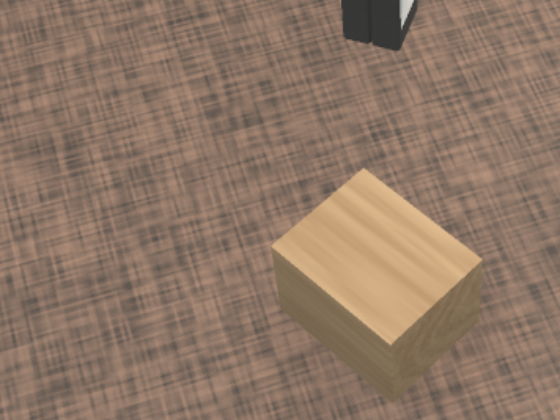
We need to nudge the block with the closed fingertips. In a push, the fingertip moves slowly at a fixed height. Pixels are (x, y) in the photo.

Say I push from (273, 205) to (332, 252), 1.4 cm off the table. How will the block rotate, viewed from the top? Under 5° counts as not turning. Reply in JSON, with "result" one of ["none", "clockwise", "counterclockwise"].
{"result": "none"}
